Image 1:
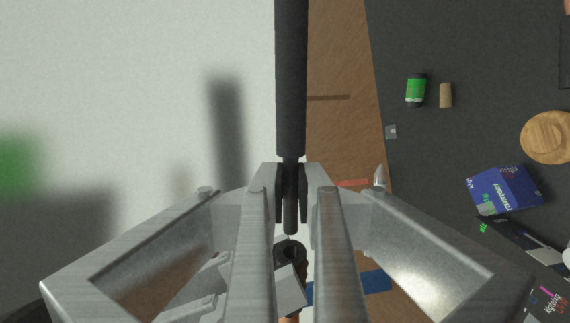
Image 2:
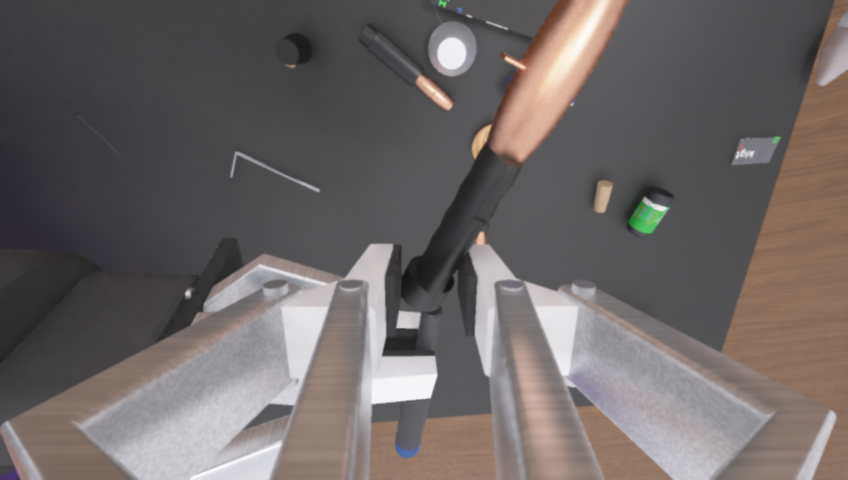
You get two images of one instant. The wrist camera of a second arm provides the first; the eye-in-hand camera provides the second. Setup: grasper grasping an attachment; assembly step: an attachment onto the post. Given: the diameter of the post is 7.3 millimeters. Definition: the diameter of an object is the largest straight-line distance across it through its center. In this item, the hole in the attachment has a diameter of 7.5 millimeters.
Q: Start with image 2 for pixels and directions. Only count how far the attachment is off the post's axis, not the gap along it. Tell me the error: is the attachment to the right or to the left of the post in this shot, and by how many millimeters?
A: To the left, 5 millimeters

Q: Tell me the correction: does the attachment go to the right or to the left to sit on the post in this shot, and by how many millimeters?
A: To the right, 5 millimeters

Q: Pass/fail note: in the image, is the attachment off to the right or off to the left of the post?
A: Off to the left

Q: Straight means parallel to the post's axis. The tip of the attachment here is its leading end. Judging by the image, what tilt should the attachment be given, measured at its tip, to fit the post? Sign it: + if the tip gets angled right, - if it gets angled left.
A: 17°

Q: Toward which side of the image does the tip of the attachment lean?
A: Left

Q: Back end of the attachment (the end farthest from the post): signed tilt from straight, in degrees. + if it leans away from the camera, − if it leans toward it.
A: 3°

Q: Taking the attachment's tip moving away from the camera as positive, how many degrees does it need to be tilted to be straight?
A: 3°

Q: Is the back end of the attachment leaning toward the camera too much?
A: No

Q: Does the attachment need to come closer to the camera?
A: No.

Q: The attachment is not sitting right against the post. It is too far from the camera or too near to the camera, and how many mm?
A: Too near to the camera, by 1 mm.

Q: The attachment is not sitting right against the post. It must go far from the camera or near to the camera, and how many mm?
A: Far from the camera, by 1 mm.
